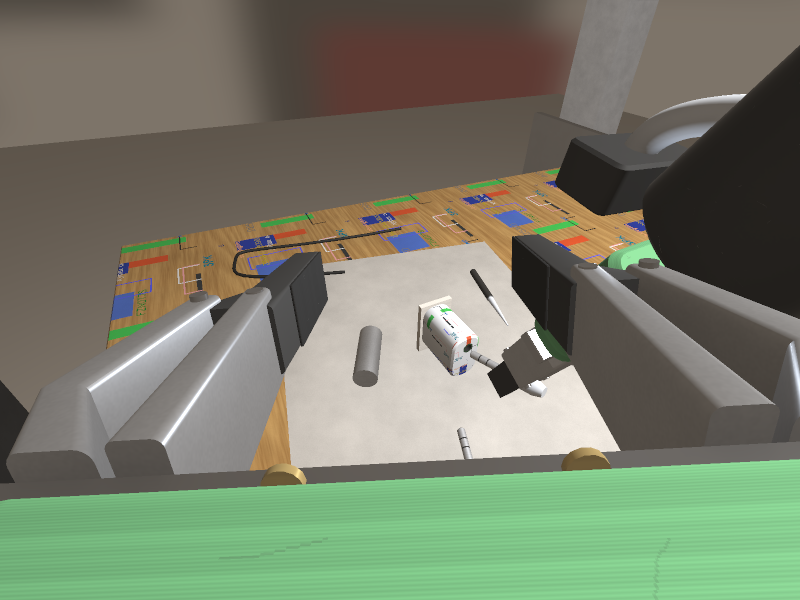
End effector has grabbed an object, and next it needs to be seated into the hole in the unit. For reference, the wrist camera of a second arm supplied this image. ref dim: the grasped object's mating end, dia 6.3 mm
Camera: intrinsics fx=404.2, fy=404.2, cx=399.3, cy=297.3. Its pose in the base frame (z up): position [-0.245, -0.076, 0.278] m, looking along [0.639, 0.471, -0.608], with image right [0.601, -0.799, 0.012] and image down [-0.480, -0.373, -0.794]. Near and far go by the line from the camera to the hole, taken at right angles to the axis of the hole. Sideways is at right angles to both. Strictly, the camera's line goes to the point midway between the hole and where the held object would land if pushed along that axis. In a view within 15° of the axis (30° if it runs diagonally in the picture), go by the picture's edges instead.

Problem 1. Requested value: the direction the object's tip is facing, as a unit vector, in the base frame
[0.17, 0.98, -0.14]

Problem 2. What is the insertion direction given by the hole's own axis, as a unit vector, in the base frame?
[0.42, 0.91, 0.00]

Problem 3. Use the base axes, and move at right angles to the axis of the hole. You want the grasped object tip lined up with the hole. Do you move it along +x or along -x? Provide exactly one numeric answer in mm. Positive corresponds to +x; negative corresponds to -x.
1

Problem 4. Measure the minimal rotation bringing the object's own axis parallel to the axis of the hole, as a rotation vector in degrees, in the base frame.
[7, -3, -15]

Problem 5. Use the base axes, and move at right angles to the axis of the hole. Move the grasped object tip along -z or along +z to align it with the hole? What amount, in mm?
0 mm
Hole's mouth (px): (468, 348)
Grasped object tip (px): (471, 353)
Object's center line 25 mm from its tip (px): (496, 367)
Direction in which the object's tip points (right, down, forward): [-0.68, -0.34, 0.65]
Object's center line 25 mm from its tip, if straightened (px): (490, 373)
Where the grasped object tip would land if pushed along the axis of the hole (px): (466, 348)
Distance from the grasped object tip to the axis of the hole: 1 mm
